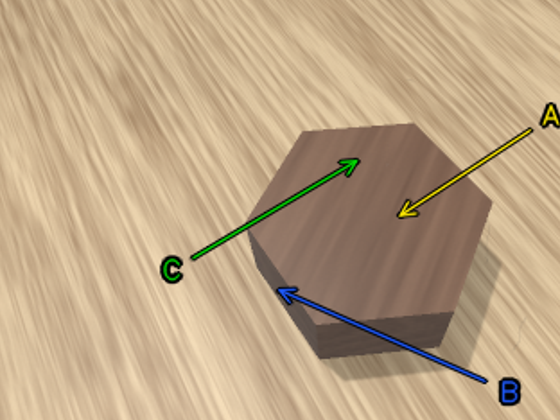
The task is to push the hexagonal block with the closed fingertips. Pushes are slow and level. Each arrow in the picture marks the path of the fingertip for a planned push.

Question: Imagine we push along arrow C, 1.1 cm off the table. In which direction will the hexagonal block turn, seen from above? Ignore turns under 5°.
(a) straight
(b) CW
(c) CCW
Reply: b

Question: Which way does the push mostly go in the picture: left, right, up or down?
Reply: right

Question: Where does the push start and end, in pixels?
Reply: From [193, 258] to [356, 161]
